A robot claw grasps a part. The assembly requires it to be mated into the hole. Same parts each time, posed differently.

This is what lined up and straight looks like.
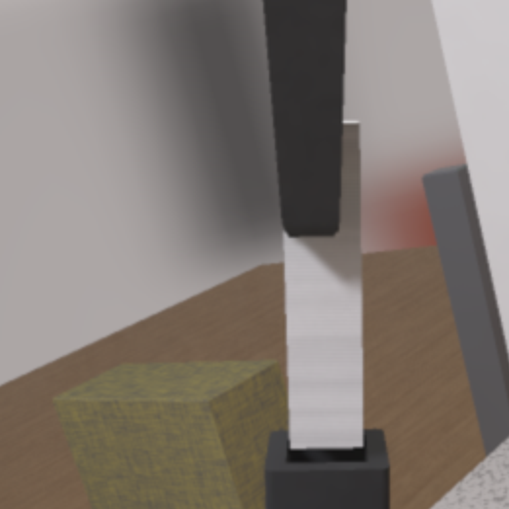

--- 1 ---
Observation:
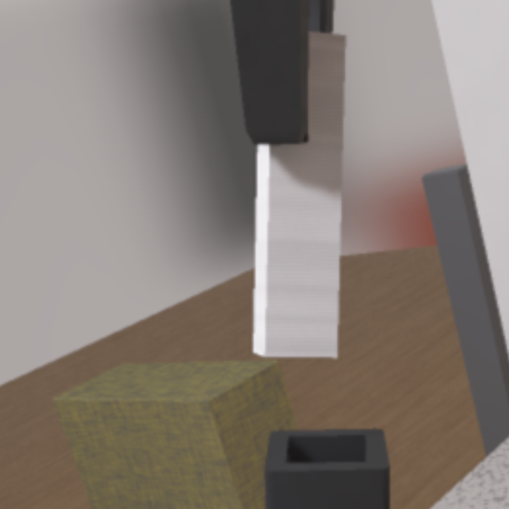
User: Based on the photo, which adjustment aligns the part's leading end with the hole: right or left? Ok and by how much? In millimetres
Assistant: 4.3 mm right

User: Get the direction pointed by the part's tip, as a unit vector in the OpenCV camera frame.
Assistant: [-0.03, 1.00, 0.08]

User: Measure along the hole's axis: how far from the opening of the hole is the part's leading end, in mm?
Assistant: 13.3 mm

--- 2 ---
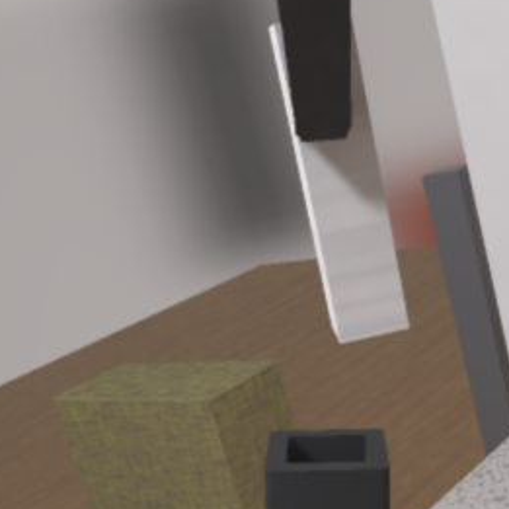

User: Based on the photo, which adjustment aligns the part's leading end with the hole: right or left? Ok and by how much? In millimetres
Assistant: 6.3 mm left

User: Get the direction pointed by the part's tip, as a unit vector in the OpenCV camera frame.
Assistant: [0.19, 0.93, 0.31]

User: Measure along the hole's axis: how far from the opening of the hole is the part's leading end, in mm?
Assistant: 15.7 mm

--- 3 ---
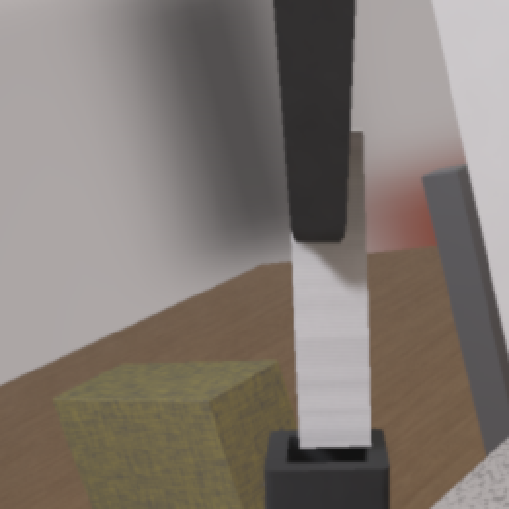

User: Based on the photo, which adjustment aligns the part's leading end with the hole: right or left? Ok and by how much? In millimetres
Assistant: 1.3 mm left

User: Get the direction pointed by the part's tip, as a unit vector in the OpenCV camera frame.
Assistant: [0.03, 0.97, 0.26]

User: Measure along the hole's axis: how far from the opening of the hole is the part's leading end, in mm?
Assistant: 0.7 mm

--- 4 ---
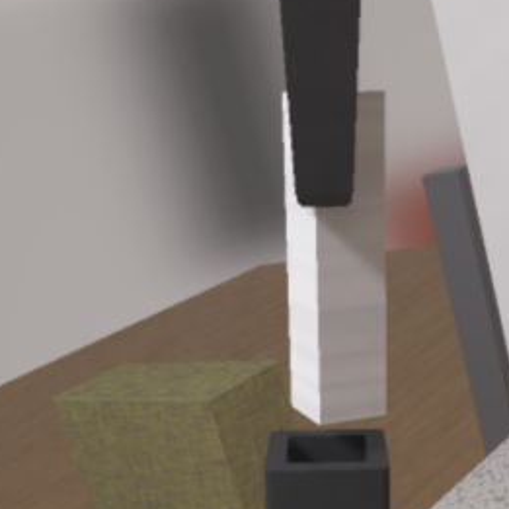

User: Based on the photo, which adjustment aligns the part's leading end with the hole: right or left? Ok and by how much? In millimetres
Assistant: 1.7 mm left

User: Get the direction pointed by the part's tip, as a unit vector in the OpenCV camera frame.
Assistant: [0.01, 0.96, 0.27]

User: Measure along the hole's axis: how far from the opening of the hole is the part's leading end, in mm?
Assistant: 5.7 mm

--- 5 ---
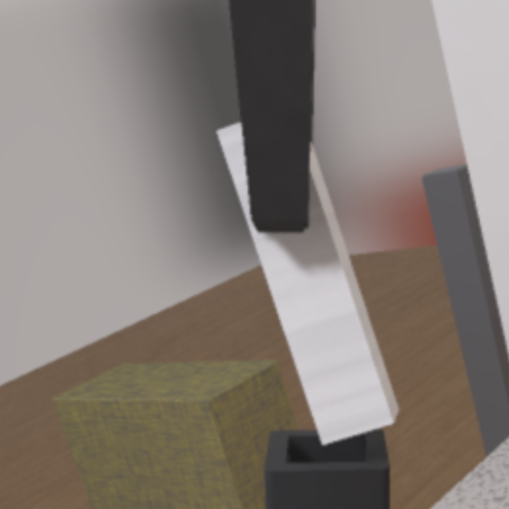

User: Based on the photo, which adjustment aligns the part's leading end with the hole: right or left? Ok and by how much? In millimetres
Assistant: 4.9 mm left

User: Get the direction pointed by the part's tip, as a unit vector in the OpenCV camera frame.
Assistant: [0.31, 0.94, 0.11]

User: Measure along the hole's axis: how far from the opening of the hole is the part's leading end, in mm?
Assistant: 4.5 mm
